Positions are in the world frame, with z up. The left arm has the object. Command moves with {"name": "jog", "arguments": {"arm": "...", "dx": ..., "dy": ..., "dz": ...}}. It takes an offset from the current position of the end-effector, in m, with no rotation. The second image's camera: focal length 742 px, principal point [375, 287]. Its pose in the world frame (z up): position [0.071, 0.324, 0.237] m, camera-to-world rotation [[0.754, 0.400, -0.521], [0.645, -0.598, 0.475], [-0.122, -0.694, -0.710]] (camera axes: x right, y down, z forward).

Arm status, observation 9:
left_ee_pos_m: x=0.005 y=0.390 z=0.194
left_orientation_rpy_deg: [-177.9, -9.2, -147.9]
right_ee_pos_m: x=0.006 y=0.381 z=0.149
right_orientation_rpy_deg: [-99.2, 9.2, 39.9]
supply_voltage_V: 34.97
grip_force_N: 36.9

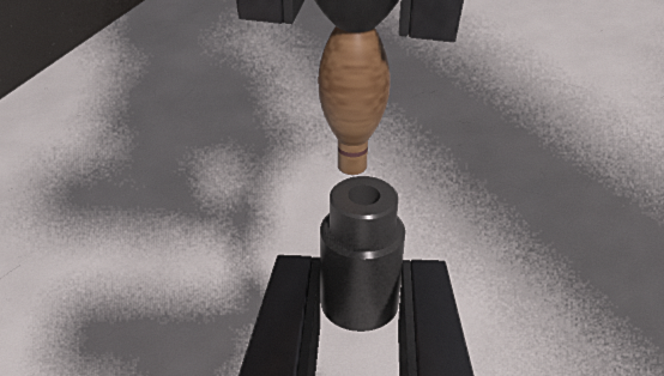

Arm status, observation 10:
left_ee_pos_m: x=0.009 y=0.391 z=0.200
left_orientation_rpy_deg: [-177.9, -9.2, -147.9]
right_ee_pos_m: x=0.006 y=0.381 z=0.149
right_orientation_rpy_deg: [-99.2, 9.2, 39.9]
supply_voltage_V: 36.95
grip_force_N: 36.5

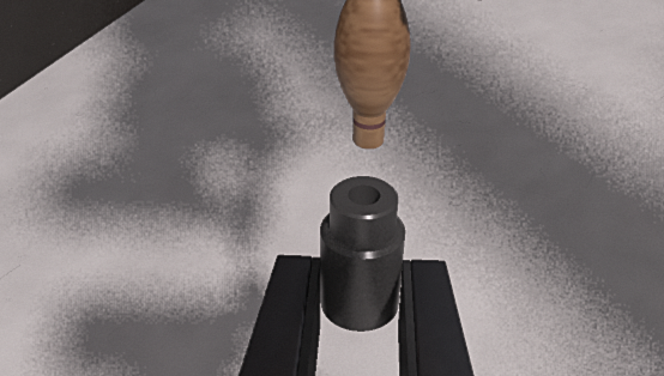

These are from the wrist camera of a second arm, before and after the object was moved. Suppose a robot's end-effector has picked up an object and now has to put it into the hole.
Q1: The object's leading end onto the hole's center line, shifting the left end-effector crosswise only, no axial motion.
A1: {"name": "jog", "arguments": {"arm": "left", "dx": 0.002, "dy": -0.003, "dz": 0.000}}
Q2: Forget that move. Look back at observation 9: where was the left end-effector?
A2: x=0.005 y=0.390 z=0.194
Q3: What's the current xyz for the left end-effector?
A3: x=0.009 y=0.391 z=0.200
